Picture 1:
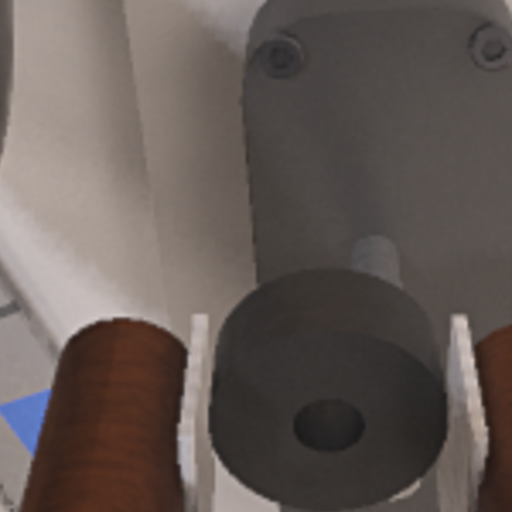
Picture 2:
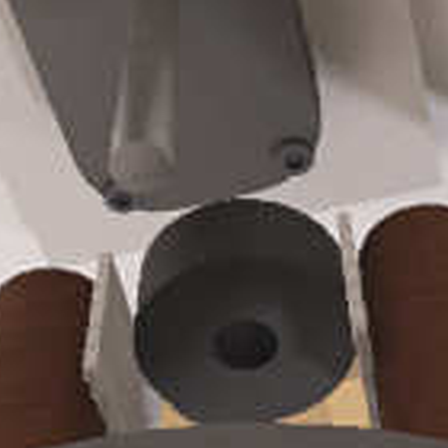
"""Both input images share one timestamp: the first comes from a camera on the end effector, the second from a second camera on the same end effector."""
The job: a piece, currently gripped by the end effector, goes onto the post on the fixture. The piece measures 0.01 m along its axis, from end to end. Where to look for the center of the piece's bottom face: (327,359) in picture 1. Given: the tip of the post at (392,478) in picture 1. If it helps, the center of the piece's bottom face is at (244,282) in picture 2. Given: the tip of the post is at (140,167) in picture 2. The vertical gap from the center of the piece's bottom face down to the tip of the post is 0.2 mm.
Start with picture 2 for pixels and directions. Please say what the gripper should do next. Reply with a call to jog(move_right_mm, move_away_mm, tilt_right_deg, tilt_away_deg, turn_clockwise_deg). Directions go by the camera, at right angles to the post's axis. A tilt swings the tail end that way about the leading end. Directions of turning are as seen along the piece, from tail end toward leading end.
jog(-11.4, -14.5, 0, 0, 0)
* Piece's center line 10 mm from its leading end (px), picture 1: (328,424)
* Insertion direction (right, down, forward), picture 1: [-0.01, -0.59, 0.81]
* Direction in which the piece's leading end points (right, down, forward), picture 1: [-0.01, -0.59, 0.81]
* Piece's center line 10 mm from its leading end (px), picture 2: (245,344)
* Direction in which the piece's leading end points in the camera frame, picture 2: [-0.01, -0.59, 0.81]
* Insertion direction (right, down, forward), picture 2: [-0.01, -0.59, 0.81]
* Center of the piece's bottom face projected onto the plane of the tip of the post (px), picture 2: (244,282)
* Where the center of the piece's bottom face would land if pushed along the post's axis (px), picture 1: (327,358)
